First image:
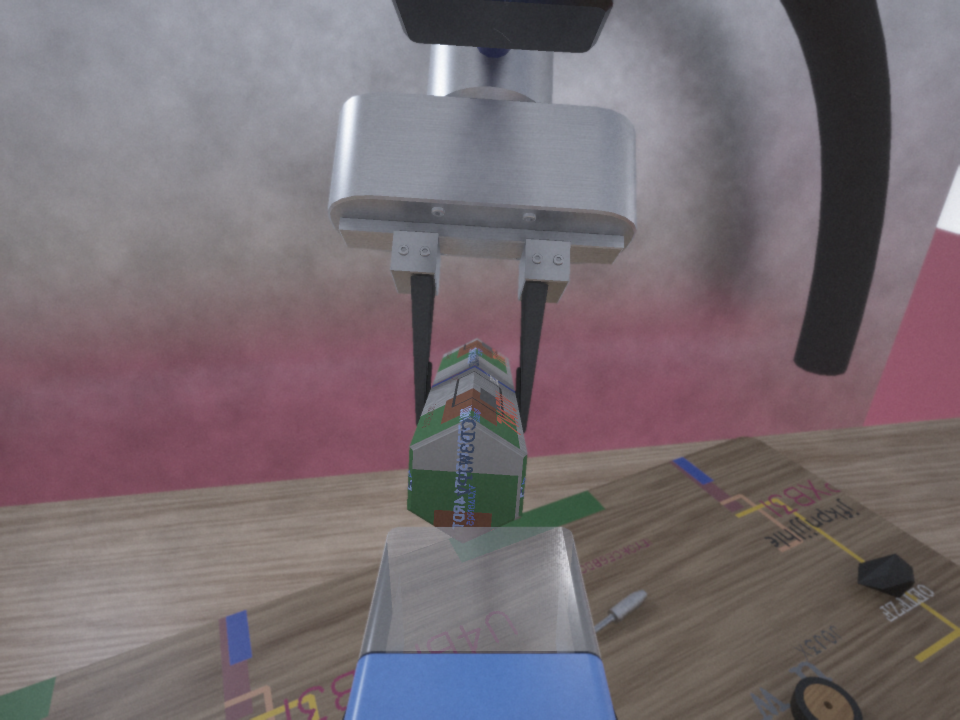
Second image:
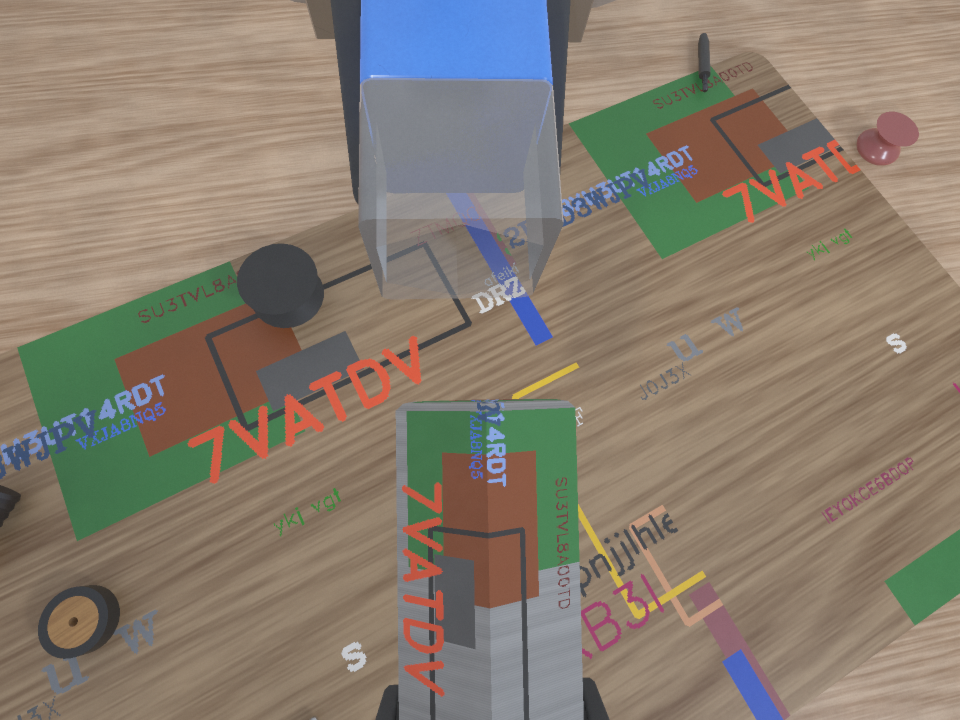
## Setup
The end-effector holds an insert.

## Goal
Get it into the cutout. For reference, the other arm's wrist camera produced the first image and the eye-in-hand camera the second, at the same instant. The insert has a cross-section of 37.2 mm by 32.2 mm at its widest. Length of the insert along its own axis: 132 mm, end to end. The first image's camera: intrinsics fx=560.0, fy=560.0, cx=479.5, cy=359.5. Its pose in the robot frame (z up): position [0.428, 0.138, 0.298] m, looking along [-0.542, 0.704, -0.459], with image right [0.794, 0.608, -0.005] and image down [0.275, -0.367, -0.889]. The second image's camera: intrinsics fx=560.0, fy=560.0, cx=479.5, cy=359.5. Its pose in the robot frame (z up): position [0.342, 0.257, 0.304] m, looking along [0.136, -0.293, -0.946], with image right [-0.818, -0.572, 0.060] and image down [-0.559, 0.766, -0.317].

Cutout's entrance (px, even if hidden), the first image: [480, 608]
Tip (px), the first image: [466, 483]
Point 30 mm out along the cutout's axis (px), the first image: [480, 523]
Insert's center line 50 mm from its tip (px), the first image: [470, 425]
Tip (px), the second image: [484, 401]
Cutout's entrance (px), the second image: [459, 265]
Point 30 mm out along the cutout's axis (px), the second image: [463, 395]
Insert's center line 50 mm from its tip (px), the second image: [489, 662]
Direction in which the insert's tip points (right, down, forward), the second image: [-0.02, -1.00, 0.05]
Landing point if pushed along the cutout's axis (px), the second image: [478, 245]
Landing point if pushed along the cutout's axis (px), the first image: [462, 571]
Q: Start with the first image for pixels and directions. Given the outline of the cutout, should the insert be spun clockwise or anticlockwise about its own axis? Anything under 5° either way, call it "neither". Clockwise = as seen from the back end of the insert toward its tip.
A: neither
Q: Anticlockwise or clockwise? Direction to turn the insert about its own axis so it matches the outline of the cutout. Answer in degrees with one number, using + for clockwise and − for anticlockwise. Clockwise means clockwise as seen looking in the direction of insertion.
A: 4
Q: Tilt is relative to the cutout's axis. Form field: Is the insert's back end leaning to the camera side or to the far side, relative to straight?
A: The back end leans 10° to the far side.
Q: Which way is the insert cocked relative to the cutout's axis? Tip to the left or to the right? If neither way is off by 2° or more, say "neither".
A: neither
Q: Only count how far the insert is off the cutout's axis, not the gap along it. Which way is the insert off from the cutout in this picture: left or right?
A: left
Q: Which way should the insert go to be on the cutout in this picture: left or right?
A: right
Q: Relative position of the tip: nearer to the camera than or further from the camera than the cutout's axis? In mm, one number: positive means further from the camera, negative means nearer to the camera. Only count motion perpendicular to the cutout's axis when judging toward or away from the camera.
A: -11
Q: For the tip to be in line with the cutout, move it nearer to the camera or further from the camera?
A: Further
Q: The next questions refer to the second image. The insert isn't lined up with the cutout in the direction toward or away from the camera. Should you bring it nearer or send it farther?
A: Farther
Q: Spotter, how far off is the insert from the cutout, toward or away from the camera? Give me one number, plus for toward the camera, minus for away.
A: +10 mm
